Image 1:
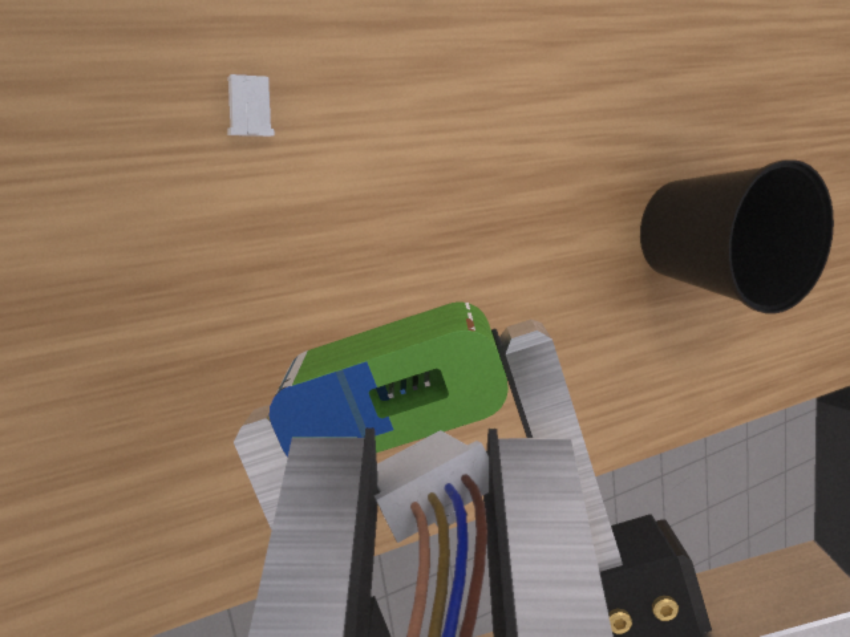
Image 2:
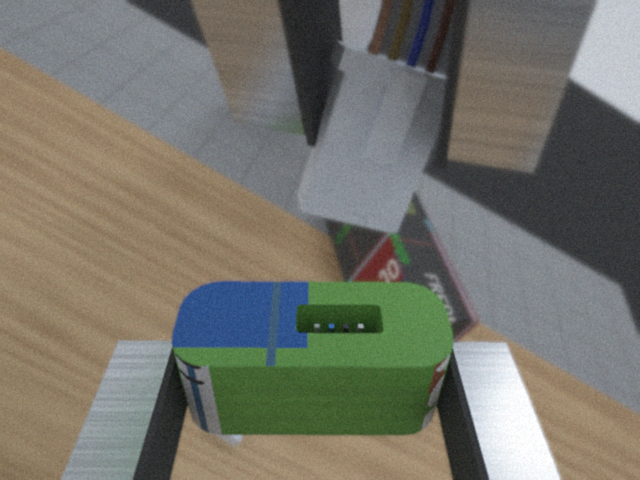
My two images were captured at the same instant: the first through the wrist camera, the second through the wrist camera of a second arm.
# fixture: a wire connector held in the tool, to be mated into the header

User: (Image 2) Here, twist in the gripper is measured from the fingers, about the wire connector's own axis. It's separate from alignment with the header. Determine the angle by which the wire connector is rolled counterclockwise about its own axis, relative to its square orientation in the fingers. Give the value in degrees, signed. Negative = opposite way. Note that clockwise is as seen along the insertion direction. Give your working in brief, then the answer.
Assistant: Across its leading end, its midline runs from [297, 204] to [391, 226]
Square in the fingers, that would run from [300, 196] to [392, 235]
So it's rolled about 26° counterclockwise
So: 26
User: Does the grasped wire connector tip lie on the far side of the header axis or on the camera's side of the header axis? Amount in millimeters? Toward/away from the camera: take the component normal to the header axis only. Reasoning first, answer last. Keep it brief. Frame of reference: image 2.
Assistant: Image 2: leading end at [346, 215], header at [339, 318]
Image 1: leading end at [411, 464], header at [408, 393]
Let g be the gap along the axis, d the offset away from image 2's camera, and s the offset to the right in image 2
s ≈ 0.1 mm
In image 2 it looks 11.1 mm out along the axis: 0.67 g + 0.75 d = 11.1
In image 1 it looks 9.0 mm out along the axis: 0.39 g - 0.88 d - 0.27 s = 9.0
Solving: g = 18.7 mm, d = -1.9 mm
So: 1.9 mm to the camera's side
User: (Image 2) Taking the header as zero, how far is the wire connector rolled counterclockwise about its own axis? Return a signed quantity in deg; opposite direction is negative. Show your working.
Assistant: Across its leading end, its midline runs from [297, 204] to [391, 226]
Matched to the header, that would run from [297, 202] to [392, 228]
So it's rolled about 5° counterclockwise
So: 5
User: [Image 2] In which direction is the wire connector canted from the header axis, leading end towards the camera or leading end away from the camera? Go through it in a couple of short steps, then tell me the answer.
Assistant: If it were straight, the wire connector would be seen about 53° from end-on
It's seen about 69° from end-on
Its back end leans 69 - 53 = 16° away from the camera, so its leading end points towards the camera
So: towards
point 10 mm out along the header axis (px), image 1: [407, 422]
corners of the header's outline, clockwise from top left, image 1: [367, 390], [439, 367], [450, 396], [378, 419]
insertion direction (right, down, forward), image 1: [-0.01, -0.29, 0.96]
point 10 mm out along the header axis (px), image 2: [342, 263]
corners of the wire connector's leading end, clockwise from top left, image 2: [296, 196], [387, 218], [397, 236], [299, 213]
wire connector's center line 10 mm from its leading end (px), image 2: [377, 129]
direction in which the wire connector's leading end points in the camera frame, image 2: [-0.30, 0.86, 0.41]
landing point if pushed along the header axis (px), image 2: [339, 329]
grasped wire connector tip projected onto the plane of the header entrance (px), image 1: [412, 404]
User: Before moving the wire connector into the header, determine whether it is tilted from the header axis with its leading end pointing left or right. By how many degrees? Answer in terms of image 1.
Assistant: 11° left
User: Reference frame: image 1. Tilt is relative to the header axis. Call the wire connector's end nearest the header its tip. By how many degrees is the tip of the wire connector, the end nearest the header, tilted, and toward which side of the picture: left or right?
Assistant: 11° to the left
